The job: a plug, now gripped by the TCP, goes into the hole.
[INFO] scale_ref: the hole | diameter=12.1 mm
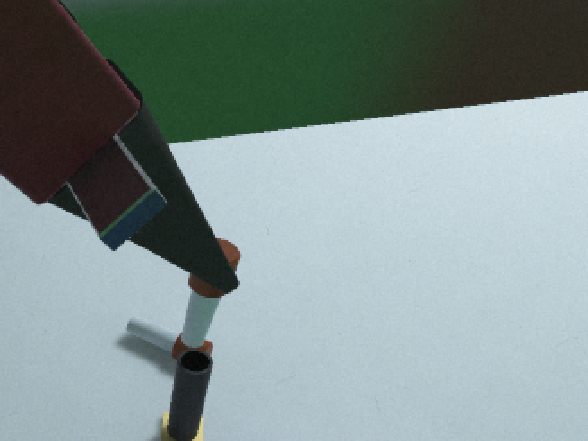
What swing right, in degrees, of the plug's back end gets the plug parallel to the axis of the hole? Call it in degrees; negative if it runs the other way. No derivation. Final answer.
-5

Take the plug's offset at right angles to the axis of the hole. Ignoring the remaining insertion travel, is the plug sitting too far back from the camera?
Yes.

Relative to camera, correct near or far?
Near

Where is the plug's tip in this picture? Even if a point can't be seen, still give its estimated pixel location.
(192, 339)

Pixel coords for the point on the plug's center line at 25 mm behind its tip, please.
(205, 294)

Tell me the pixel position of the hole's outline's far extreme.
(196, 351)

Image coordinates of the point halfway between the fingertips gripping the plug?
(221, 272)

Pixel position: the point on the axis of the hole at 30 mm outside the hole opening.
(204, 309)

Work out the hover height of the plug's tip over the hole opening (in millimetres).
11.0 mm

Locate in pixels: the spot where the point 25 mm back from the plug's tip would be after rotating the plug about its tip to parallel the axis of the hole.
(200, 293)

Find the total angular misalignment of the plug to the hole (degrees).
5 degrees
